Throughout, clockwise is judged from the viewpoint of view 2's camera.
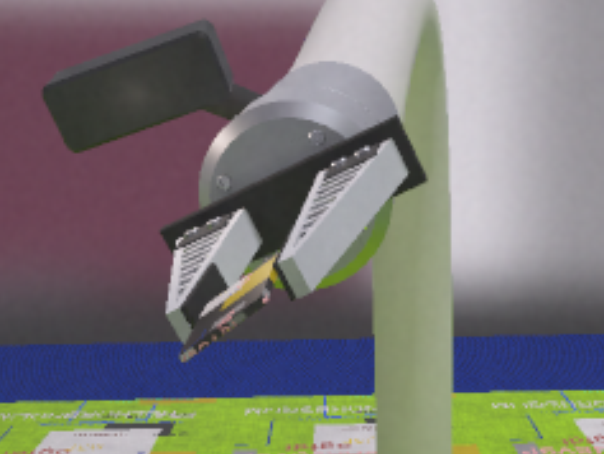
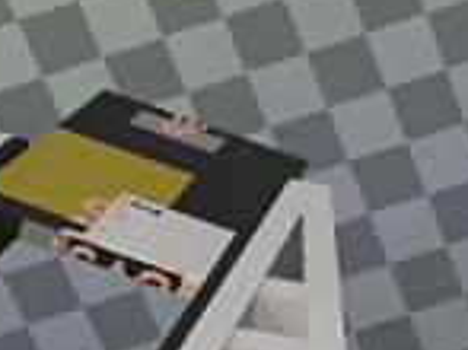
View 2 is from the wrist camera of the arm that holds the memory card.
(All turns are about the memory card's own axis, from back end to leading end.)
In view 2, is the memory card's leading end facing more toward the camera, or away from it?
away
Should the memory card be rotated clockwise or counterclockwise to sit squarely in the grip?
counterclockwise
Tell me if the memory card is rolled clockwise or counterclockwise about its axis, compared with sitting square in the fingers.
clockwise
